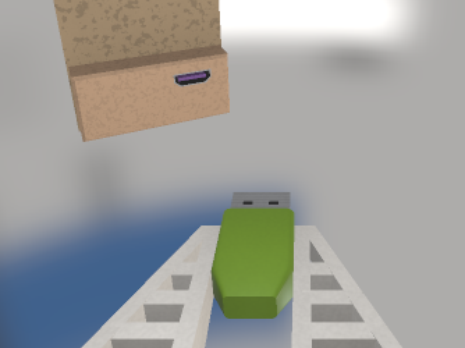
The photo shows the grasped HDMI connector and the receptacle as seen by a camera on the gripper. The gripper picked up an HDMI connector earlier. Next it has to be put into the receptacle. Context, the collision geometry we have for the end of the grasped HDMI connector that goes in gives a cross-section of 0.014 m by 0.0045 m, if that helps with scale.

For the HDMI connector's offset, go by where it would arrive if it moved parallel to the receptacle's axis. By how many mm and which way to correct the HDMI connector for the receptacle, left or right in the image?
6.3 mm right

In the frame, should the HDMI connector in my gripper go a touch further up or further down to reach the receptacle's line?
down

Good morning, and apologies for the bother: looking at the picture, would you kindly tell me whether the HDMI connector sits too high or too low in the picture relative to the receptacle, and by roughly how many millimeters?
Too high, by 7.7 mm

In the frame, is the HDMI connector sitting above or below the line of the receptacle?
Above

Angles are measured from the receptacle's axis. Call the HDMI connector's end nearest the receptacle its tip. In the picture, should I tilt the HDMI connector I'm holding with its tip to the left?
Yes

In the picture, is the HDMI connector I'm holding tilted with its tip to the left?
No
